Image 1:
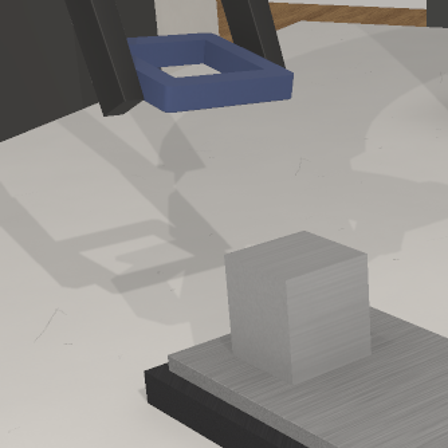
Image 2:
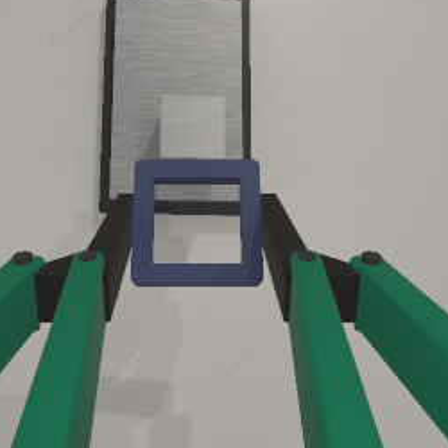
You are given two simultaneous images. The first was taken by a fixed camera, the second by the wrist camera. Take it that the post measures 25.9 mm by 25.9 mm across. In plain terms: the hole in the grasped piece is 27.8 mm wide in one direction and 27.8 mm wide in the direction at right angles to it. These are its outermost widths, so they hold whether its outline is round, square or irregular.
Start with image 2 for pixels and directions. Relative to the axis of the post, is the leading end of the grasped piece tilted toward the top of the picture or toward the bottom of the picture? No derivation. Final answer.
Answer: Down

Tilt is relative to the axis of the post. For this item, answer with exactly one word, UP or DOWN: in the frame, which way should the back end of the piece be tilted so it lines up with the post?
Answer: DOWN

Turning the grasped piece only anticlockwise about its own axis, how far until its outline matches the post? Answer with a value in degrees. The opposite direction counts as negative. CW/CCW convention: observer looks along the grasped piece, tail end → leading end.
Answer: 0

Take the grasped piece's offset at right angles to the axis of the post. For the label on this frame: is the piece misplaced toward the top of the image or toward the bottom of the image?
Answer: Bottom

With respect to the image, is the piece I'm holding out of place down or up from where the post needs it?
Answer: down

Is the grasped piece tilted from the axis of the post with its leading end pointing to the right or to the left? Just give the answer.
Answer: Right

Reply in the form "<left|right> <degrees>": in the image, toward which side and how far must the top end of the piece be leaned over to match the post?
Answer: right 5

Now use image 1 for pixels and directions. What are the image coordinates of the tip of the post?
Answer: (295, 254)

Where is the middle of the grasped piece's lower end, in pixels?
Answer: (189, 82)

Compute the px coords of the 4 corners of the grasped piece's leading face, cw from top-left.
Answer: (83, 66), (209, 55), (294, 99), (165, 114)

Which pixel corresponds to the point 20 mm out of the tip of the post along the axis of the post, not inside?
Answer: (290, 178)

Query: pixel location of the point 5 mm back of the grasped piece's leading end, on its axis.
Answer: (190, 64)

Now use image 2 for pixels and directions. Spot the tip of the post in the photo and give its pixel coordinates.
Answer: (192, 126)

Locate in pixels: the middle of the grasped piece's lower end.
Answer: (197, 225)

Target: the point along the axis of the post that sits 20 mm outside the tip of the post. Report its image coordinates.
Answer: (196, 110)

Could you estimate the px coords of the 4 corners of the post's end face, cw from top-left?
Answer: (161, 94), (224, 97), (224, 158), (159, 157)

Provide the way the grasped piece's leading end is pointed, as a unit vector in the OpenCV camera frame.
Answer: [0.00, 0.31, 0.95]

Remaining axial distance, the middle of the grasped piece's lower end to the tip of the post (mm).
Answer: 37.1 mm

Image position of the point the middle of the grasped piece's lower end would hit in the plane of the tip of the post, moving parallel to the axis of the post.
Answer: (188, 235)

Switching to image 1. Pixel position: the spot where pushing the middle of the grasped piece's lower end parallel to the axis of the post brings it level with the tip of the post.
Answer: (201, 215)

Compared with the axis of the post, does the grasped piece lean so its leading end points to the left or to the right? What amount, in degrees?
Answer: Left, 9 deg

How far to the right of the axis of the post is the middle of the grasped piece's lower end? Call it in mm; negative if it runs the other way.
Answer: -23.9

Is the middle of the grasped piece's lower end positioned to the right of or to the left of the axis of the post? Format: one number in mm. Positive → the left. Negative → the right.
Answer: 23.9
